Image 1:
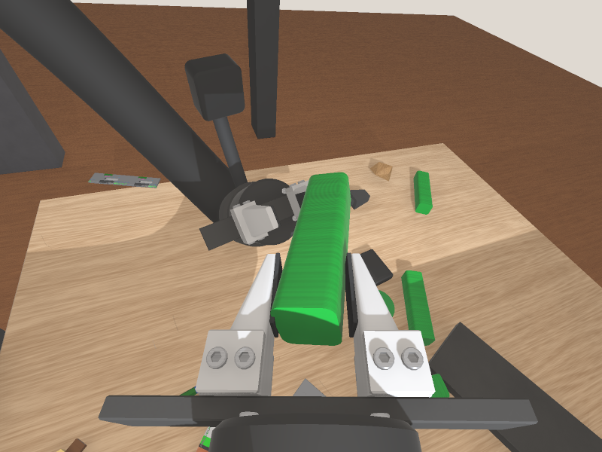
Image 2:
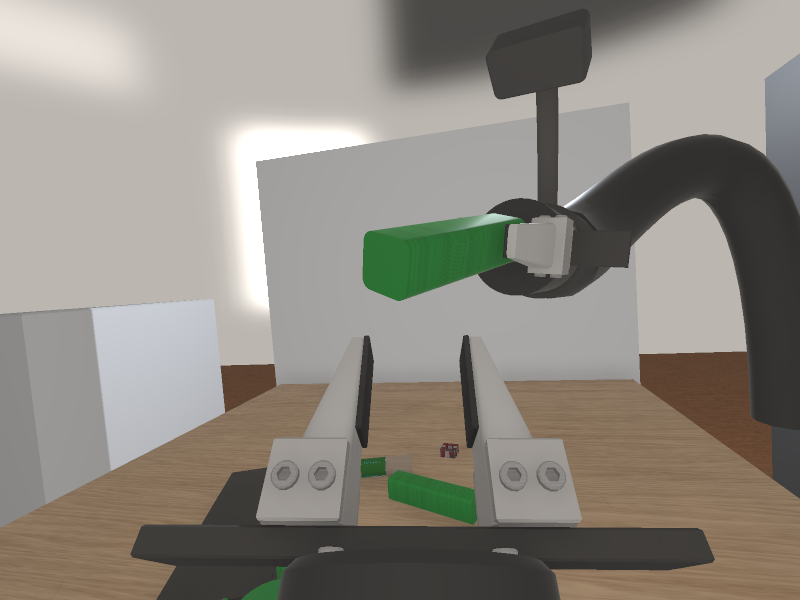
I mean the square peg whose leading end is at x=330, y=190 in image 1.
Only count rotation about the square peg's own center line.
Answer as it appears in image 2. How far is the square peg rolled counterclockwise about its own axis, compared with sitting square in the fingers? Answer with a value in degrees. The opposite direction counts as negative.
-10
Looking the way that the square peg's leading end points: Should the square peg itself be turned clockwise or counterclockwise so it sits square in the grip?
Clockwise
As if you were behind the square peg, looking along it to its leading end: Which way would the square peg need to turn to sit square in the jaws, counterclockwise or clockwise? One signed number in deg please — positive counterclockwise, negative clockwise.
-10
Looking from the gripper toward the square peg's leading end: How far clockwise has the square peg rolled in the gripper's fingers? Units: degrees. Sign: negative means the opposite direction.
-10
